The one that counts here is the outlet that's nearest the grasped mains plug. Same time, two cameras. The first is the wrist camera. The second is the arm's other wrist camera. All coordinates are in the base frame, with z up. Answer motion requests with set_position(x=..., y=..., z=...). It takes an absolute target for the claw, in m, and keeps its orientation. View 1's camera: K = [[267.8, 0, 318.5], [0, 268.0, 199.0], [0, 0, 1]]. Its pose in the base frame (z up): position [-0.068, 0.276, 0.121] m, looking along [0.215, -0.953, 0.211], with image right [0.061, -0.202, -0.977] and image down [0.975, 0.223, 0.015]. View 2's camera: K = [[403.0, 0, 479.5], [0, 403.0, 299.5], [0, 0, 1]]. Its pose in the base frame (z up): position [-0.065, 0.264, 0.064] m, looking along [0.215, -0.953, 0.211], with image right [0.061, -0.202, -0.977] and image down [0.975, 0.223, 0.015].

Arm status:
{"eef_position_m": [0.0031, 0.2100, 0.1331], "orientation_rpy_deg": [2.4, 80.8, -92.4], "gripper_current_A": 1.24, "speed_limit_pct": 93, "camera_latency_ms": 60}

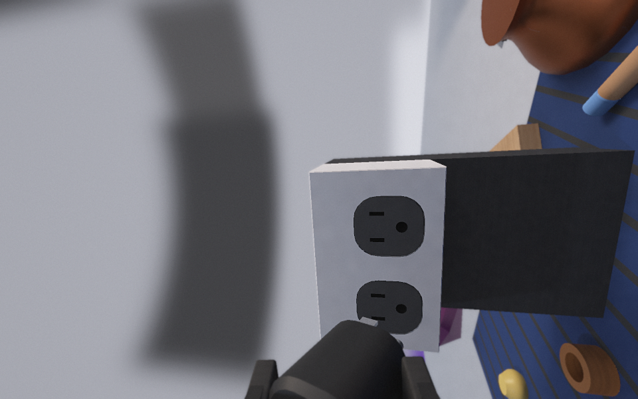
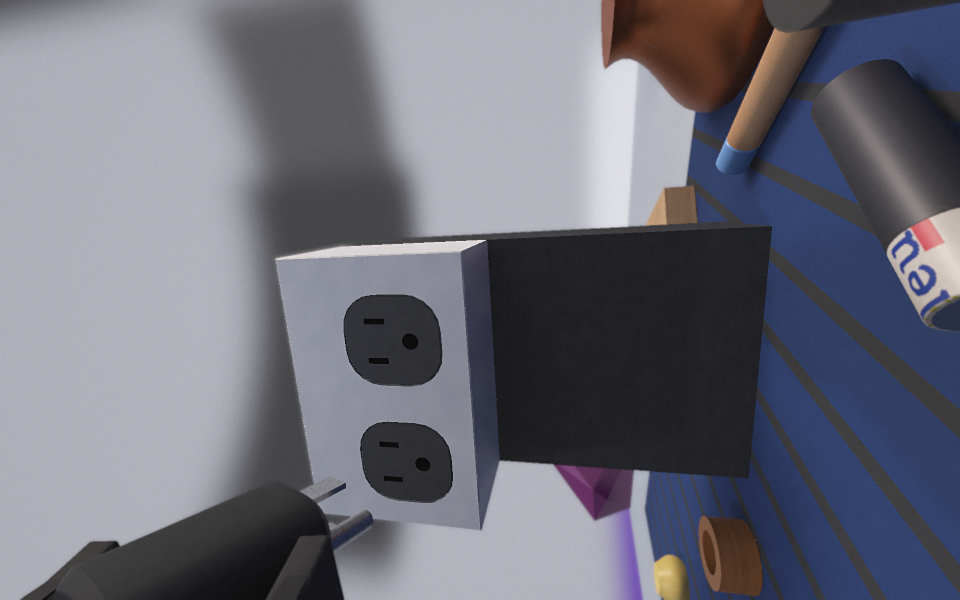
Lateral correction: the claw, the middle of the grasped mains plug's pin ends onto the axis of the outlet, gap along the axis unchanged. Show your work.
Now at [0.0031, 0.2100, 0.1331]
Move by [0.0043, 0.0000, -0.0035]
x: 0.0031 + 0.0043 = 0.0074
y: 0.2100 + 0.0000 = 0.2100
z: 0.1331 - 0.0035 = 0.1296
Answer: set_position(x=0.0074, y=0.2100, z=0.1296)
